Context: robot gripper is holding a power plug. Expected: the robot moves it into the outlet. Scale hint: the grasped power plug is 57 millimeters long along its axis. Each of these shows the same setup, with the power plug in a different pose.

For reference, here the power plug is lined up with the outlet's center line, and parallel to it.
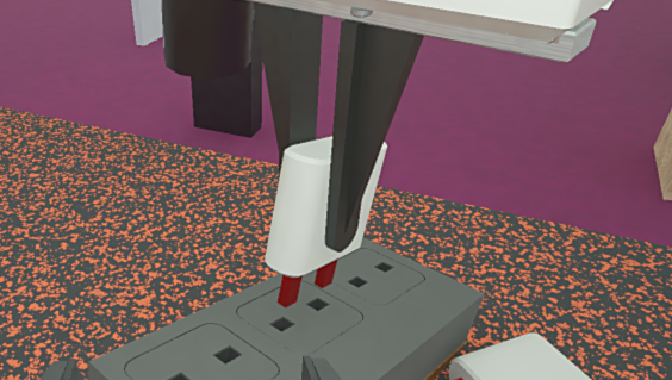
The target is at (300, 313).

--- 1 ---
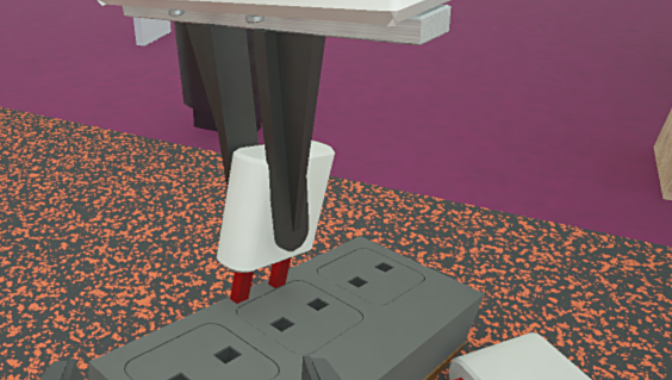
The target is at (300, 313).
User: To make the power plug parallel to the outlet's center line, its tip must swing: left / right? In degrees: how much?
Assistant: 1° right
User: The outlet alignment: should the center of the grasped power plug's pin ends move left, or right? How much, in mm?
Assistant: 17.2 mm right
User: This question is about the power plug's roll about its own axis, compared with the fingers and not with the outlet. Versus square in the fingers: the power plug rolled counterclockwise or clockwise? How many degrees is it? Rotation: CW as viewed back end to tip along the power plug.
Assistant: 5° counterclockwise
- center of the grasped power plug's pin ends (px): (258, 292)
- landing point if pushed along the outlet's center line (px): (257, 297)
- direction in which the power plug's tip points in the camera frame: [-0.14, 0.90, 0.42]
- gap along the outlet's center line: 2.1 mm

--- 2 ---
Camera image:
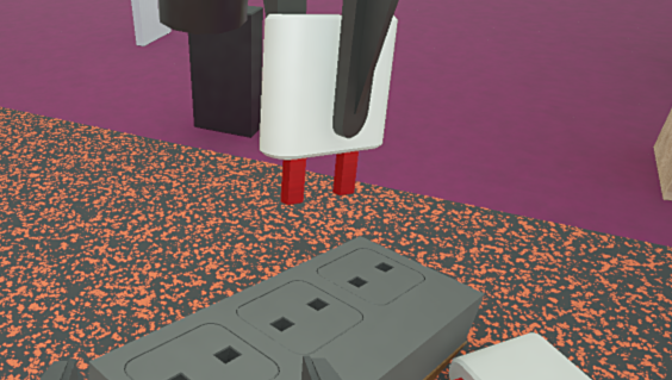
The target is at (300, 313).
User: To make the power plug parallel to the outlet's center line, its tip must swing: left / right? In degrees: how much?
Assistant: 7° left
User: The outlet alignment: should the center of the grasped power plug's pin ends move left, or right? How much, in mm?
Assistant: 2.8 mm right
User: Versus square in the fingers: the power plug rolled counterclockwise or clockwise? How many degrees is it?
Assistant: 15° clockwise
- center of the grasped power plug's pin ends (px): (318, 198)
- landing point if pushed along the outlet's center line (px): (292, 313)
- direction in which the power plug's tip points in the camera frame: [-0.01, 0.93, 0.37]
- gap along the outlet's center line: 46.8 mm

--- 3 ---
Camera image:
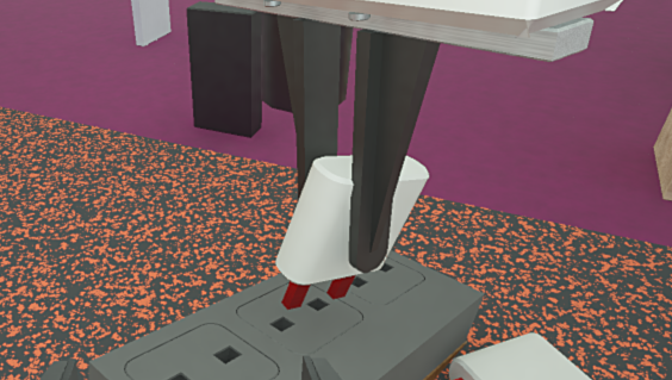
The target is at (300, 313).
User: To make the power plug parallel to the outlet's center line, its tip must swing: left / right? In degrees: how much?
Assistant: 9° right
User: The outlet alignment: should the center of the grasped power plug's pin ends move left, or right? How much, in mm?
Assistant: 3.5 mm left
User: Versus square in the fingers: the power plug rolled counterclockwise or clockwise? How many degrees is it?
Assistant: 0°
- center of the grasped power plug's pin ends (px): (313, 300)
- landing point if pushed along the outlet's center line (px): (310, 315)
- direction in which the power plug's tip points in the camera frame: [-0.23, 0.80, 0.55]
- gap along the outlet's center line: 6.4 mm

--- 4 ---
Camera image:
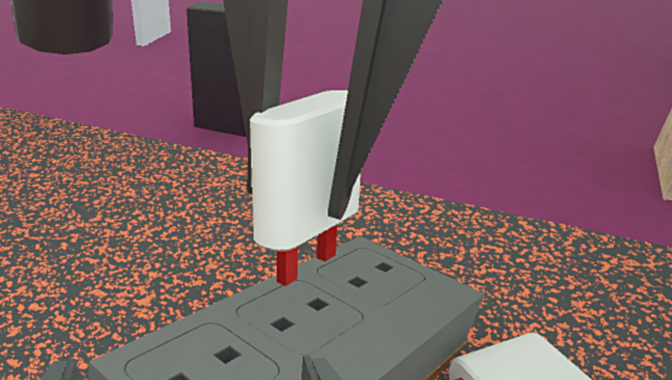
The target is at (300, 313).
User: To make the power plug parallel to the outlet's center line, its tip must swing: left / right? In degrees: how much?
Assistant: 10° left
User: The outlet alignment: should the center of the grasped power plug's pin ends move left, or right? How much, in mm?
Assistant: 1.1 mm right
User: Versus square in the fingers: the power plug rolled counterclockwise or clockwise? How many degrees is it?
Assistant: 19° clockwise
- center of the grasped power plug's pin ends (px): (307, 269)
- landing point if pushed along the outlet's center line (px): (295, 322)
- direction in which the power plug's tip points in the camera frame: [0.06, 0.90, 0.44]
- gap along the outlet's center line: 22.6 mm

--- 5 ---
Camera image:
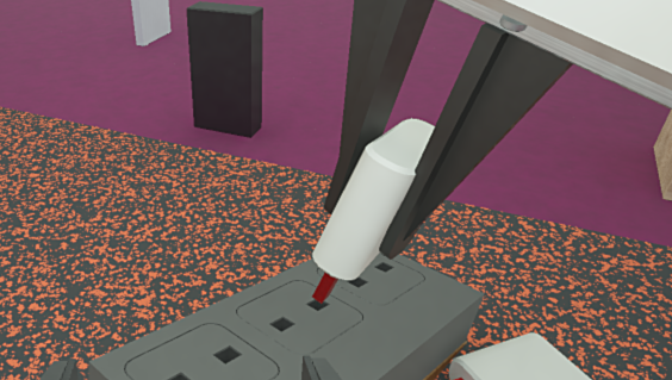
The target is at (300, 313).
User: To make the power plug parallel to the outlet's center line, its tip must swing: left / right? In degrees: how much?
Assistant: 12° right
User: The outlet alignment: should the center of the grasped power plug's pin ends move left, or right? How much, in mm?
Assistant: 8.7 mm left
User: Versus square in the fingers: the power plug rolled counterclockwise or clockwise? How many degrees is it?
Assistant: 12° counterclockwise
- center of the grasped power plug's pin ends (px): (333, 283)
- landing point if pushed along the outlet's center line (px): (322, 326)
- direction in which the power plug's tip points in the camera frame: [-0.27, 0.76, 0.59]
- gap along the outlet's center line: 18.6 mm

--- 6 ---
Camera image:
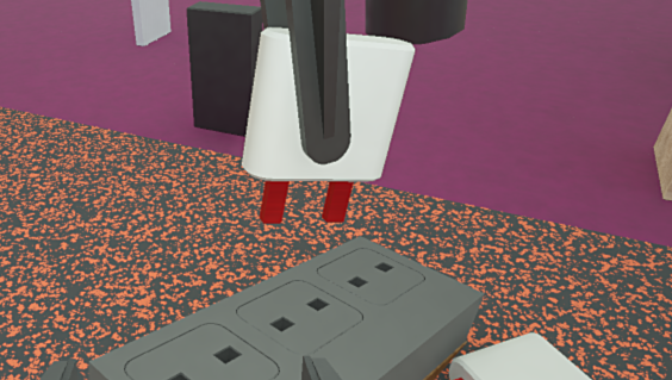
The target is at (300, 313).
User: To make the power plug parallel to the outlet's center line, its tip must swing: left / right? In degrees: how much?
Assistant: 0°
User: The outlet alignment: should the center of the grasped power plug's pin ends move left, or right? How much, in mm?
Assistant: 6.4 mm right
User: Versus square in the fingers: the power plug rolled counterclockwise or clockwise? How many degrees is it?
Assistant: 0°
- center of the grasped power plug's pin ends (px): (301, 221)
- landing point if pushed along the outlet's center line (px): (279, 326)
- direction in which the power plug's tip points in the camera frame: [-0.11, 0.88, 0.46]
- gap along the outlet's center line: 42.2 mm

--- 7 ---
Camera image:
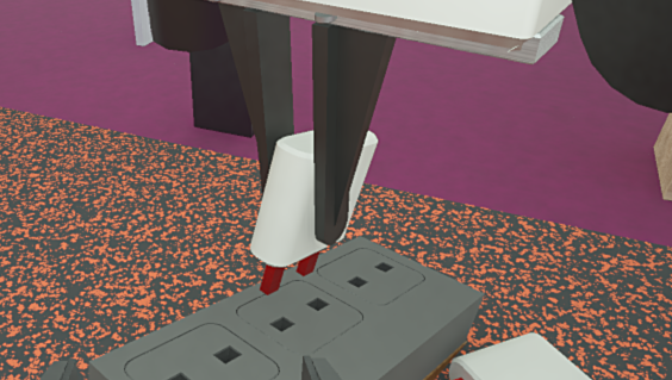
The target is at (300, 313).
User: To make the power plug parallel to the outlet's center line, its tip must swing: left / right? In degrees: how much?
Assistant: 5° right
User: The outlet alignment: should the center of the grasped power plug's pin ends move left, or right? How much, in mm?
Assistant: 7.4 mm right
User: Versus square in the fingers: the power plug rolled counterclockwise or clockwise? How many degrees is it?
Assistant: 0°
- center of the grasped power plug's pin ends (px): (287, 281)
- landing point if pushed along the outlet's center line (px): (282, 305)
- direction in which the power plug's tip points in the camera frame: [-0.18, 0.84, 0.51]
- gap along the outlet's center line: 10.9 mm
